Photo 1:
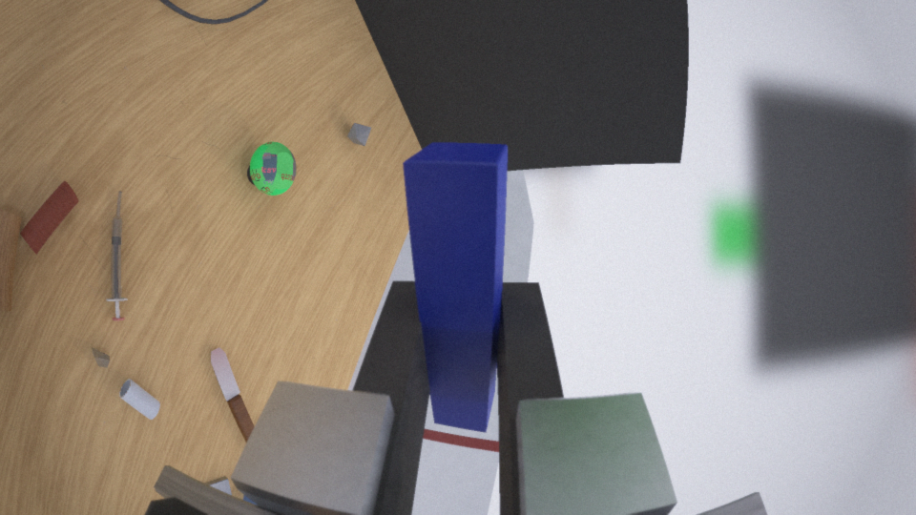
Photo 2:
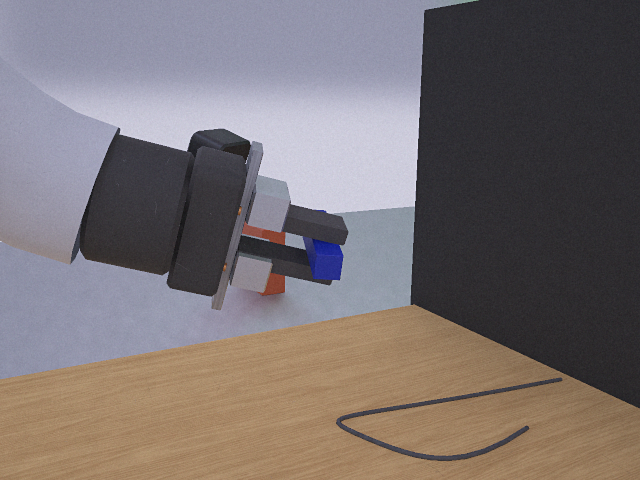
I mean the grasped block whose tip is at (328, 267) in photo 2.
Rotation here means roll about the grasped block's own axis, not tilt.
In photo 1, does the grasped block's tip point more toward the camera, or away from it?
away
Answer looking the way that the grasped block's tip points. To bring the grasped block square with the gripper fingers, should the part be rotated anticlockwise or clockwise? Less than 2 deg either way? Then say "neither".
anticlockwise
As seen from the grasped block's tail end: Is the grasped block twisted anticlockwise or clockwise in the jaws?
clockwise
